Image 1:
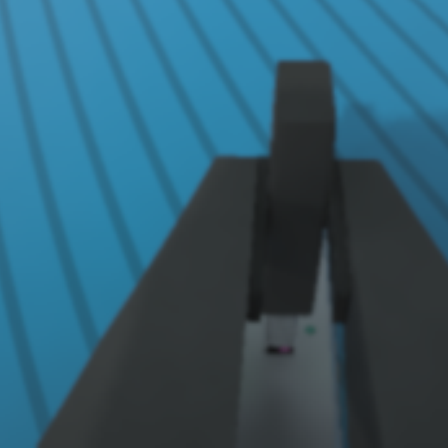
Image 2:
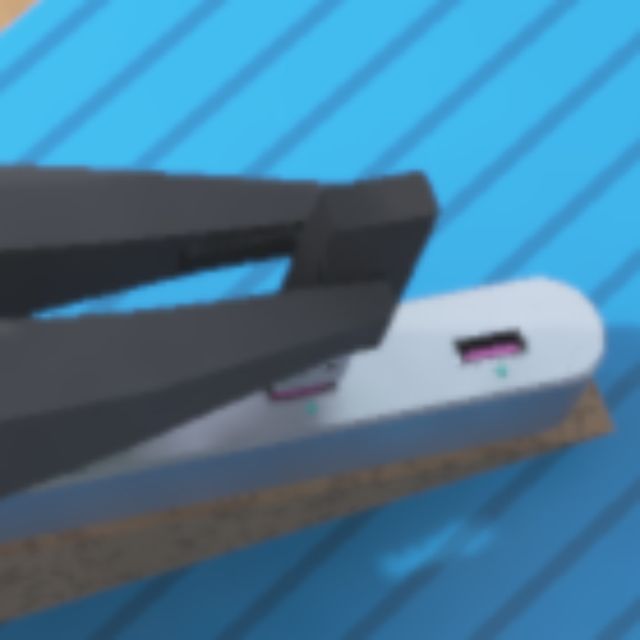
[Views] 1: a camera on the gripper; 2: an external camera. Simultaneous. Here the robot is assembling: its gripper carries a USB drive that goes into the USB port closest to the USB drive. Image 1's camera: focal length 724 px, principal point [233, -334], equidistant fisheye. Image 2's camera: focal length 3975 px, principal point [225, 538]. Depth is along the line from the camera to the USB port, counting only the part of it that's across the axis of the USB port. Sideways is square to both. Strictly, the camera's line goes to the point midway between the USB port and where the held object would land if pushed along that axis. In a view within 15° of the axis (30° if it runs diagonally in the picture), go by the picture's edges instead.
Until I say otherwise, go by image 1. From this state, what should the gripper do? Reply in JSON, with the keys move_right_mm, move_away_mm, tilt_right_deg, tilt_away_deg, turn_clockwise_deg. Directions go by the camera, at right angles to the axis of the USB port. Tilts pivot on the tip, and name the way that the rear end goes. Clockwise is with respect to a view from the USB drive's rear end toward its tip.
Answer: {"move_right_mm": 0.0, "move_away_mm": 0.0, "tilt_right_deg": 0, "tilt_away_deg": 0, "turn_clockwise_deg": 0}
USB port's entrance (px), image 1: [280, 330]
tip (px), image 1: [281, 322]
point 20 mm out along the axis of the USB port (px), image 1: [288, 258]
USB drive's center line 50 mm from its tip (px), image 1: [303, 104]
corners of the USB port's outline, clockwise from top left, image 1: [267, 306], [294, 307], [294, 355], [265, 354]
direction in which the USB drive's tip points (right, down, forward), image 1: [-0.04, 1.00, -0.02]
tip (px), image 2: [304, 375]
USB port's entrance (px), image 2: [301, 382]
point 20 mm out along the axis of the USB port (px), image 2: [328, 319]
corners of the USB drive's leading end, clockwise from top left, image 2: [265, 370], [333, 357], [342, 380], [274, 393]
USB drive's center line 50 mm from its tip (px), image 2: [377, 209]
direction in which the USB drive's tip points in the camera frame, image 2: [-0.20, 0.47, 0.86]
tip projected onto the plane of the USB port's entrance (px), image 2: [301, 382]
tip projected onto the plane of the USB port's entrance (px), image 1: [280, 329]
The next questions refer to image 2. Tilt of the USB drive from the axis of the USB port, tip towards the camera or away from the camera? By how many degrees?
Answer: 0.0°
